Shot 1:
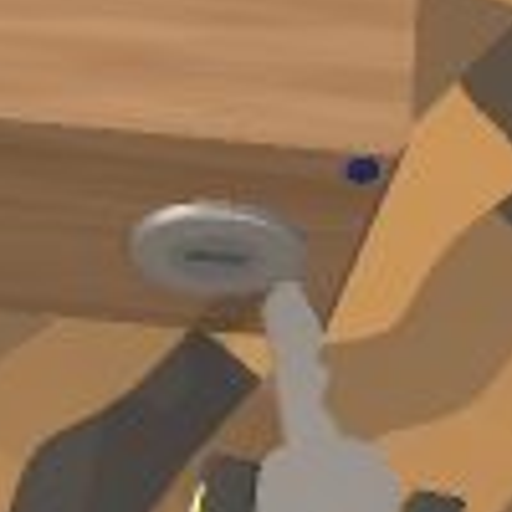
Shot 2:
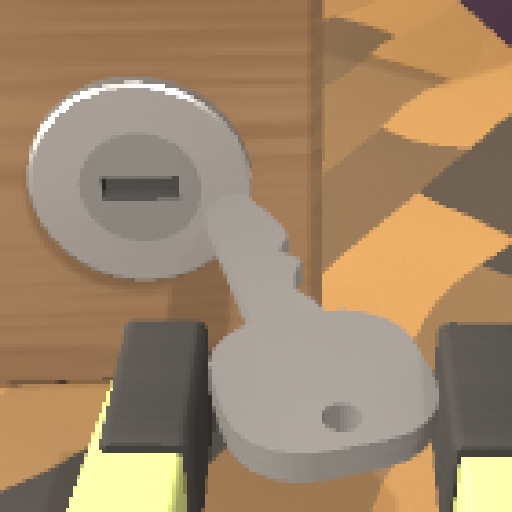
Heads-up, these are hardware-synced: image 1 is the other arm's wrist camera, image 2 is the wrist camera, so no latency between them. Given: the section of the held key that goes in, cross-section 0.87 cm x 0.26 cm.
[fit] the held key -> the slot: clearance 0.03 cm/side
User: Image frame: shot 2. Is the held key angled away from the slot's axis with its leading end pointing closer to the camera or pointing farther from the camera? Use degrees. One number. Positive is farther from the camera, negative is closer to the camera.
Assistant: 0.0

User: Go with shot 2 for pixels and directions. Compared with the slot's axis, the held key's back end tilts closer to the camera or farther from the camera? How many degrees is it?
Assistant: 0.0 degrees

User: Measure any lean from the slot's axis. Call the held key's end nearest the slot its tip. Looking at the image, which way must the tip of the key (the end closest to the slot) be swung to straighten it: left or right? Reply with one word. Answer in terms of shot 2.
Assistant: right

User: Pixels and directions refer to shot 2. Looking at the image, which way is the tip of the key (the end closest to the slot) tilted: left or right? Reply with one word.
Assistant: left

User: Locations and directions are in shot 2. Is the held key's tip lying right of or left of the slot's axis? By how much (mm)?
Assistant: 11.5 mm right

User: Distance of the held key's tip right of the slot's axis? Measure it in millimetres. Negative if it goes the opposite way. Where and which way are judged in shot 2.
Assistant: 11.5
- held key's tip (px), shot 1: [288, 284]
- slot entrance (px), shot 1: [215, 257]
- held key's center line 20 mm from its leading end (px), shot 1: [308, 404]
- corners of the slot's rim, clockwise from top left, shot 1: [187, 249], [247, 255], [244, 265], [184, 259]
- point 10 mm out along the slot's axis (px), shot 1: [211, 316]
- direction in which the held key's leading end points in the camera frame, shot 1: [-0.10, -0.95, 0.28]
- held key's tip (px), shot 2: [236, 203]
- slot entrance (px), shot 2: [140, 188]
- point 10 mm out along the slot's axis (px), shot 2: [137, 231]
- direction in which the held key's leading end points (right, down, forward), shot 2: [-0.30, -0.63, 0.72]
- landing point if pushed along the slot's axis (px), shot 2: [235, 190]
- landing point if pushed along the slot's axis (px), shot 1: [289, 266]
